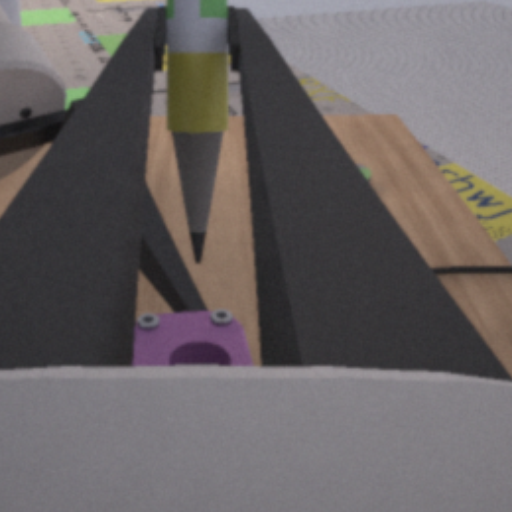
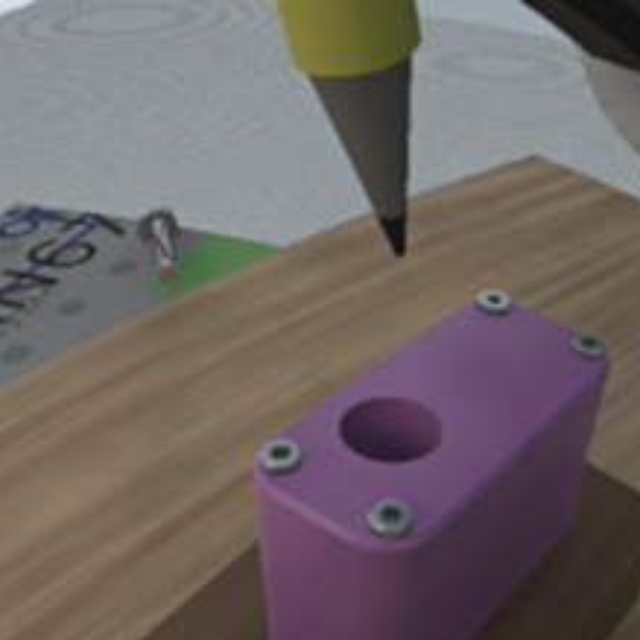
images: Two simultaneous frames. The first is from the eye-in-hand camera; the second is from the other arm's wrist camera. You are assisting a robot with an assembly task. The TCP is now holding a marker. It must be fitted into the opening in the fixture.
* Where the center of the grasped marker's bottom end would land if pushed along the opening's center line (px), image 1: (198, 358)
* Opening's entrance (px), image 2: (391, 428)

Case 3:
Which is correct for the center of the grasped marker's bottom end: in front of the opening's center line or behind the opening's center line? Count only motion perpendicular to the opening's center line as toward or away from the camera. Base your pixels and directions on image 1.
Behind
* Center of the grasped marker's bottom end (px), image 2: (400, 254)

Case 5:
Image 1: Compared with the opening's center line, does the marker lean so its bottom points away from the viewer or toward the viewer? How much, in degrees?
Toward, 17 degrees

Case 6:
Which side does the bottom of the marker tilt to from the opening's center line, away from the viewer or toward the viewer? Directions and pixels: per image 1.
Toward
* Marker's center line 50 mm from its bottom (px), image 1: (196, 41)
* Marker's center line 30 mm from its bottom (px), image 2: (356, 49)
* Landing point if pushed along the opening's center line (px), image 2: (389, 432)
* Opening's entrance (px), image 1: (199, 361)
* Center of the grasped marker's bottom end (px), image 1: (197, 262)
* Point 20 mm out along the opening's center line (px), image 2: (397, 315)
